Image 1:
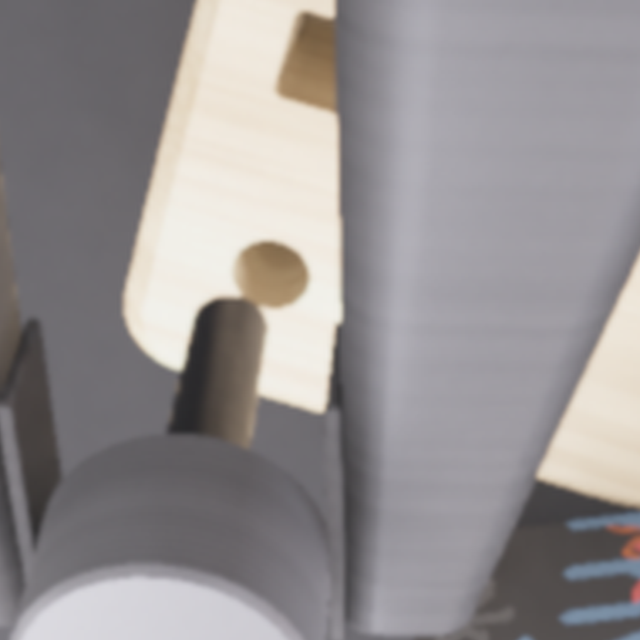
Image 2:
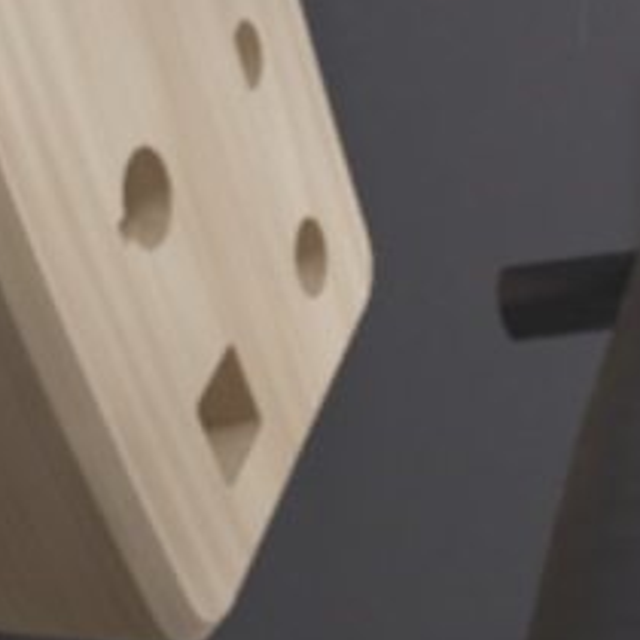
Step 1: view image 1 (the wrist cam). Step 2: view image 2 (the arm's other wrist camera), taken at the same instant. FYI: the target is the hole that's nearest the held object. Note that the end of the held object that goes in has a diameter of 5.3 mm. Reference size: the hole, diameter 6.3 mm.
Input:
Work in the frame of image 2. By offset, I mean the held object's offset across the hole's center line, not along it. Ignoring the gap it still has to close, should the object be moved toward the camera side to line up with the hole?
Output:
No
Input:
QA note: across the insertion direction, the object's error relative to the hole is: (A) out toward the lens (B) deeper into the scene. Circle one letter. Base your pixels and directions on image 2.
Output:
A
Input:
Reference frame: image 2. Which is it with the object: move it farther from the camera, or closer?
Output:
Move it farther from the camera, 3 mm.
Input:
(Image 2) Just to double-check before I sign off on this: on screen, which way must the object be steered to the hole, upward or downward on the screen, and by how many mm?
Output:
Upward, 4 mm
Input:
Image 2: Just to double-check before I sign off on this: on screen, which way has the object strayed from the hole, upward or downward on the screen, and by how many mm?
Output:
Downward, 4 mm
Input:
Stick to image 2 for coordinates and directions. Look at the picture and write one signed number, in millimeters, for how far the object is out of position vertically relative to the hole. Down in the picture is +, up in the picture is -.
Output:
+4 mm
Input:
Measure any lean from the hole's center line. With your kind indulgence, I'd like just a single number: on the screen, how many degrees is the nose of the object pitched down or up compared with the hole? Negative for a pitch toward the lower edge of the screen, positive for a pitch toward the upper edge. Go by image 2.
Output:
-4°
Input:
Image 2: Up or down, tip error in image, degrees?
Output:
Down 4°
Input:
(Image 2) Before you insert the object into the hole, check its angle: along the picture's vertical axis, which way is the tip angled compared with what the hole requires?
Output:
Down
